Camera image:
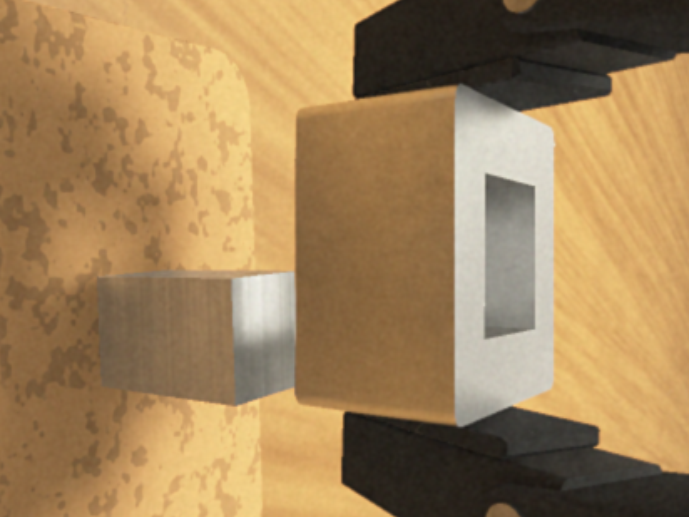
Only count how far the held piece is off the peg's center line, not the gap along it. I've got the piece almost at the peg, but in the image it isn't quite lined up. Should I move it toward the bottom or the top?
bottom
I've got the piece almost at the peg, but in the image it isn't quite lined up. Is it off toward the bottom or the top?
top
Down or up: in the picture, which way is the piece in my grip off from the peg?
up
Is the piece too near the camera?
No
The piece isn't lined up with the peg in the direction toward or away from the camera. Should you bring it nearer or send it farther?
Nearer
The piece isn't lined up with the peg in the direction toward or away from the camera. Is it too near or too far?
Too far
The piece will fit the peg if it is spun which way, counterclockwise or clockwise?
counterclockwise
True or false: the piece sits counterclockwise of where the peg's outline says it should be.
False.
